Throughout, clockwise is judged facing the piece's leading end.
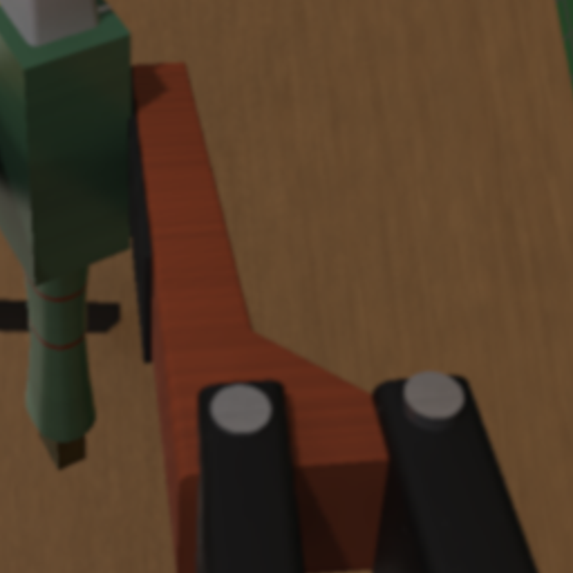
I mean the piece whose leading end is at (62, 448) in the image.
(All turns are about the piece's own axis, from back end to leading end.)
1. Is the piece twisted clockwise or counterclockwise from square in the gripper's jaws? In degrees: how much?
23° clockwise
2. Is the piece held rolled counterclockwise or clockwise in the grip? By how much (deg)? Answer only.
23° clockwise
